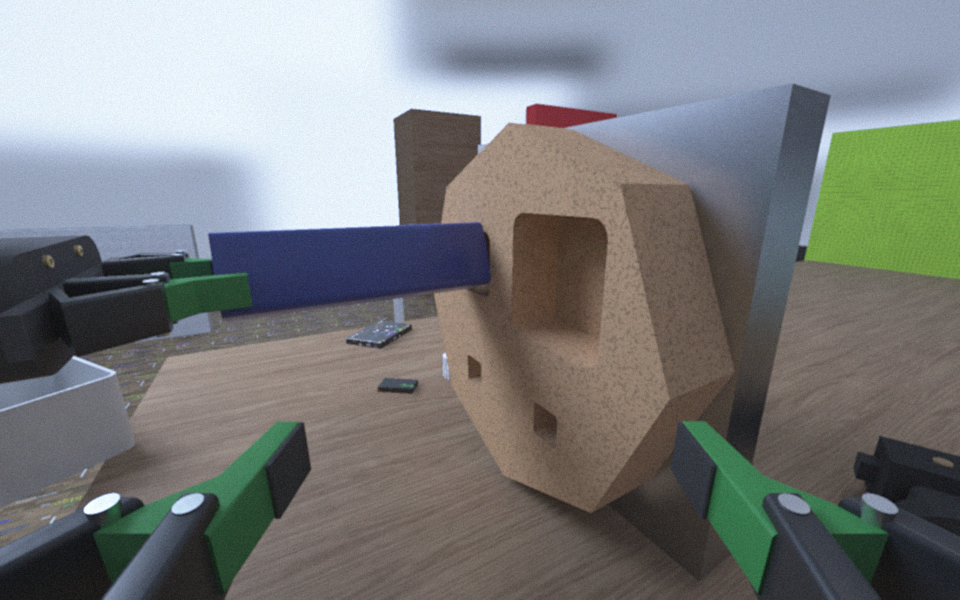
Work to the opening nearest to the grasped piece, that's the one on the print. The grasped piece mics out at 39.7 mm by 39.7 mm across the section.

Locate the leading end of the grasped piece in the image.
(472, 257)
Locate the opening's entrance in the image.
(473, 261)
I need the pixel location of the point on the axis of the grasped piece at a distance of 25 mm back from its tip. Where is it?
(438, 260)
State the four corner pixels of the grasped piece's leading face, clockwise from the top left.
(455, 234), (481, 220), (492, 282), (464, 289)
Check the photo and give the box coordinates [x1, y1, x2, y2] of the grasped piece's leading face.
[455, 220, 492, 289]
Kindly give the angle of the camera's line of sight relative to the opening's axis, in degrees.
61
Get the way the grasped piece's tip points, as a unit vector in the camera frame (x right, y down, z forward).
[0.85, -0.14, 0.51]
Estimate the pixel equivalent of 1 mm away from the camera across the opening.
0.7
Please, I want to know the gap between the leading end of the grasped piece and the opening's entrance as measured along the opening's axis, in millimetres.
0.8
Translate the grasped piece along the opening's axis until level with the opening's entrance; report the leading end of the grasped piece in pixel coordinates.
(473, 257)
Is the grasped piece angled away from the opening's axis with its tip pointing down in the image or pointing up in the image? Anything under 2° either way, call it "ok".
ok
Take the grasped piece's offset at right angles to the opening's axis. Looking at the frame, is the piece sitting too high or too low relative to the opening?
Too high
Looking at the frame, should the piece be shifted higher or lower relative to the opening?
Lower
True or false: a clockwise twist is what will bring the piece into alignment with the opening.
True
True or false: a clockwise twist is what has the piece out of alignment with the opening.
False
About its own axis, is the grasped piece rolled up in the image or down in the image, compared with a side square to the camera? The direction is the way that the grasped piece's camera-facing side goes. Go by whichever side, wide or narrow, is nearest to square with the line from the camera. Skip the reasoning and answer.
Up
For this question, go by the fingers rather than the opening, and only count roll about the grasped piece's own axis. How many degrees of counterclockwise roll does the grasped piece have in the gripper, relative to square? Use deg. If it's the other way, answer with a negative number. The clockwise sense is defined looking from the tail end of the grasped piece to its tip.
18
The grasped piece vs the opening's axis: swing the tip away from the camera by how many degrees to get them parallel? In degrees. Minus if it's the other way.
0
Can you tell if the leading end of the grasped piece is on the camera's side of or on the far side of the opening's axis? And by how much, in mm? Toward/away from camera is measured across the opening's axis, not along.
0.7 mm to the camera's side
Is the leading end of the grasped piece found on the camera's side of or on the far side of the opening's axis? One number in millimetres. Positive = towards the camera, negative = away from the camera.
0.7
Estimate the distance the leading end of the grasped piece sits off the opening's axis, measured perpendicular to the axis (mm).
3.2
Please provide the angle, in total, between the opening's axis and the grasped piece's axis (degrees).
0
